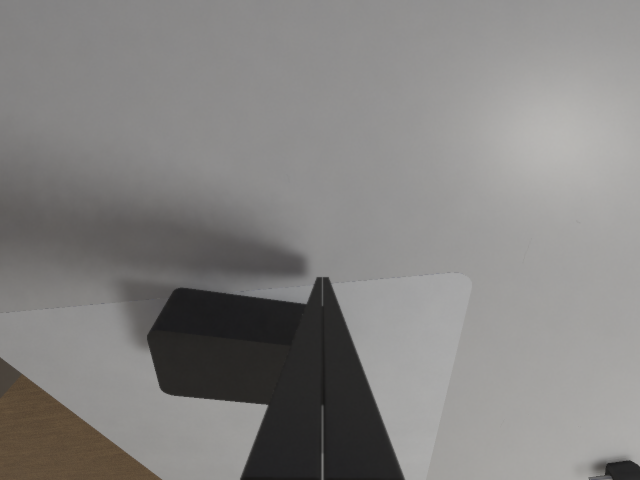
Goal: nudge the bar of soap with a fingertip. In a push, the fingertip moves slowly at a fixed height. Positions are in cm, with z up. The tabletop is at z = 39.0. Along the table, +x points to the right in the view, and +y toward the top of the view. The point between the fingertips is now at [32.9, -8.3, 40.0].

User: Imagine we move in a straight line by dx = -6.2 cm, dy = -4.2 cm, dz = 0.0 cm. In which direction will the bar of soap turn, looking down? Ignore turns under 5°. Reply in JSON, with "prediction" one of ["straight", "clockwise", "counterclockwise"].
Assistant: {"prediction": "counterclockwise"}

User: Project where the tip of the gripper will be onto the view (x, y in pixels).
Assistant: [207, 341]

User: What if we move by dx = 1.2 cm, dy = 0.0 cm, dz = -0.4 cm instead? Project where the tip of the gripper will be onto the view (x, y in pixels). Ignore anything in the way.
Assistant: [347, 279]
